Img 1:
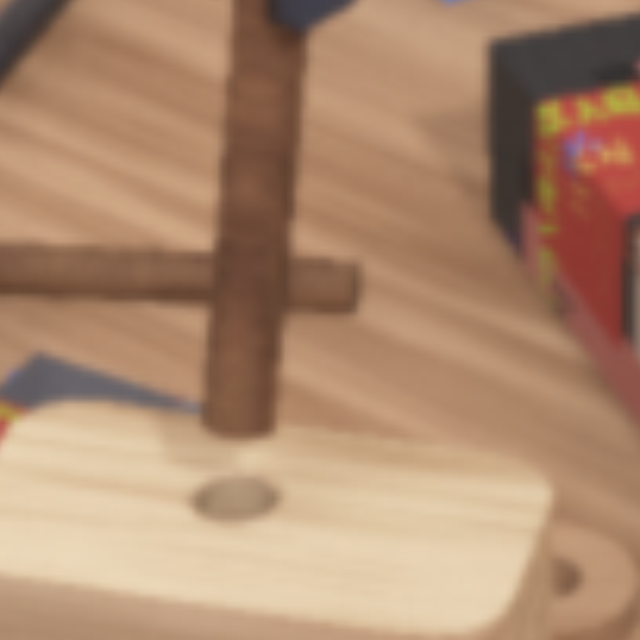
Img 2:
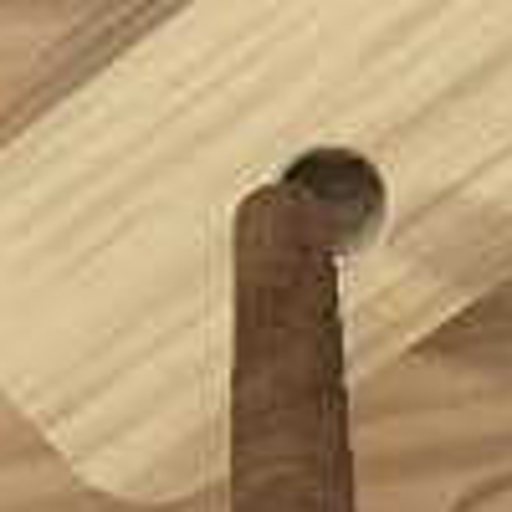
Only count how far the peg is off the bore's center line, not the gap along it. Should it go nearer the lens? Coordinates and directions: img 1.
No
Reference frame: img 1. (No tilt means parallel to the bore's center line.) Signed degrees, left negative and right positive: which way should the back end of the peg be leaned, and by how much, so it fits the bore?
-7.4°
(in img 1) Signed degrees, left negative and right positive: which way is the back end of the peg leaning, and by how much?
+7.4°
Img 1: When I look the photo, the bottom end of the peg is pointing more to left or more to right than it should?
left
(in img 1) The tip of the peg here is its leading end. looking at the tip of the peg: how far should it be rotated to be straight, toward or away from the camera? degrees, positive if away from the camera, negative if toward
+8.6°
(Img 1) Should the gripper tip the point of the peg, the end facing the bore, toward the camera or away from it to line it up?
Away from it
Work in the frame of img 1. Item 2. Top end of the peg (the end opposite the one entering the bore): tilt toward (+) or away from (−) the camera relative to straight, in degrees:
-8.6°
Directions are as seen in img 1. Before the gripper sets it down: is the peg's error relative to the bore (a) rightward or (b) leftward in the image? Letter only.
a
